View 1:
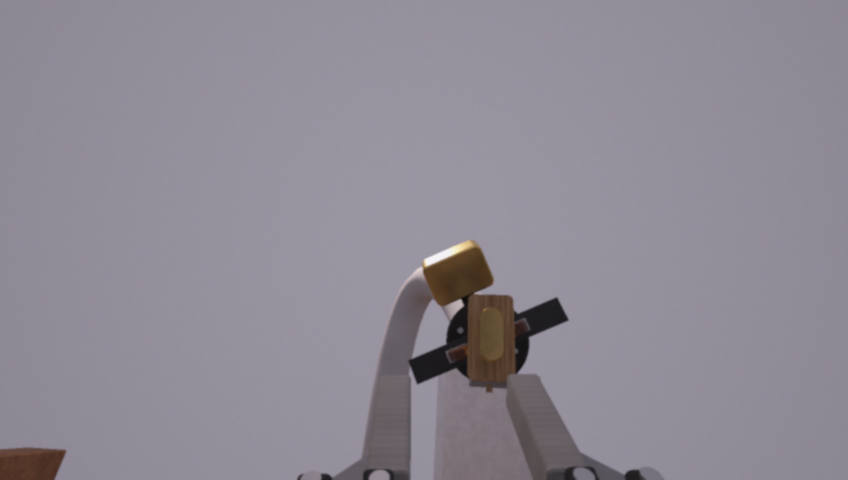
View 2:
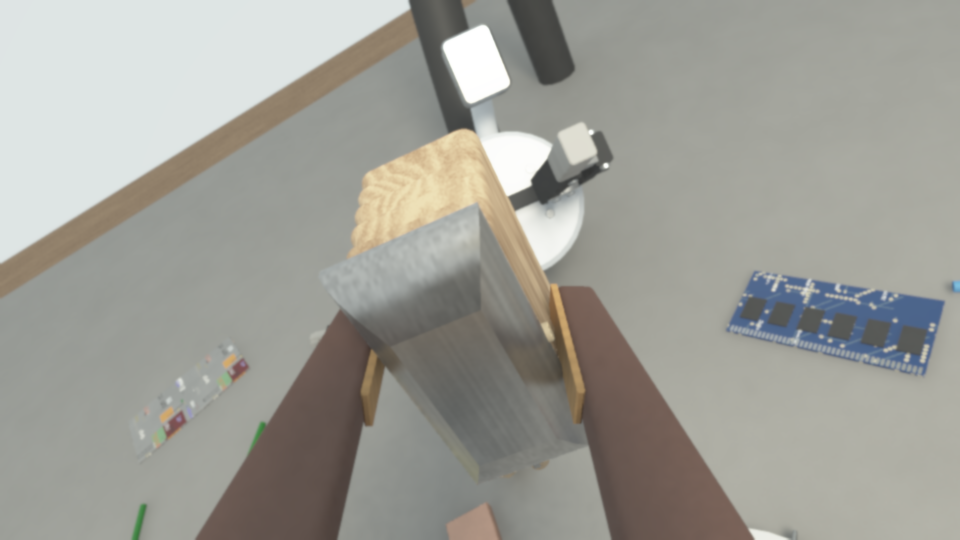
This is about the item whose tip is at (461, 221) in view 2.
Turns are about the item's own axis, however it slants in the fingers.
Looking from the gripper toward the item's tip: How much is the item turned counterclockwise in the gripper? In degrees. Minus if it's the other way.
24

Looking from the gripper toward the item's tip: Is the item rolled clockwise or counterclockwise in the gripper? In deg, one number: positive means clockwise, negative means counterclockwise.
-24

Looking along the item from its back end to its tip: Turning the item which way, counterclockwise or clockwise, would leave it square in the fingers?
Clockwise

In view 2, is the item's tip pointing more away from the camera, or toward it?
Away

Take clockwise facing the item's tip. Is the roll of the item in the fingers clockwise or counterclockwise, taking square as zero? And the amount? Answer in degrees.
Clockwise, 24 degrees
